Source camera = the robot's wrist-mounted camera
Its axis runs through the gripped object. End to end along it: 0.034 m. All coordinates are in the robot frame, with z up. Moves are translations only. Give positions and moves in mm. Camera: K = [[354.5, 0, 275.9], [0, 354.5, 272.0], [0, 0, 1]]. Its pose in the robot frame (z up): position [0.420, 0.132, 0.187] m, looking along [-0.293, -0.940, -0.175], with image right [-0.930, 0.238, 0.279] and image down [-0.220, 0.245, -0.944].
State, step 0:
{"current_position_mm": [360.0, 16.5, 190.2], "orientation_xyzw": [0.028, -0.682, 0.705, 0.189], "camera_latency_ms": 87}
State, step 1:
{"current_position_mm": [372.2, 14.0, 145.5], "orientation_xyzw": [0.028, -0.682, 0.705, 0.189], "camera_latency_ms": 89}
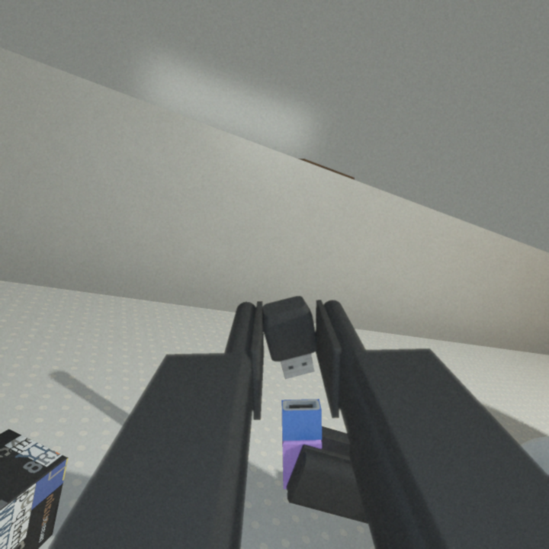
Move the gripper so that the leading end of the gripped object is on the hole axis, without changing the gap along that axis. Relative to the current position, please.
[-0.2, 2.1, 0.2]

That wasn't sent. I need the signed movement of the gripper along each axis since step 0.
[12.2, -2.5, -44.7]

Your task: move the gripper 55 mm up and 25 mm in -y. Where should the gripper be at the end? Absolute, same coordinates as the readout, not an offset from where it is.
[372.2, -11.0, 200.5]
